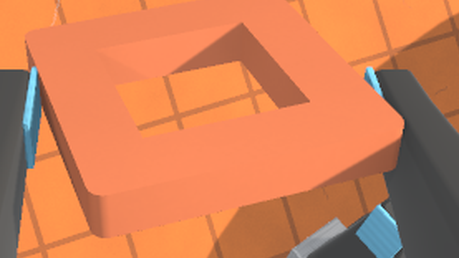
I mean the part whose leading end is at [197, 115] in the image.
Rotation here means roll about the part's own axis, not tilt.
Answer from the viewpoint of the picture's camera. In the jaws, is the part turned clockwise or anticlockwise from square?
anticlockwise

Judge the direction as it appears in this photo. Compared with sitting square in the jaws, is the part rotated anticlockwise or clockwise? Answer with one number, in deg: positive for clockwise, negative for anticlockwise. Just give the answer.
-17
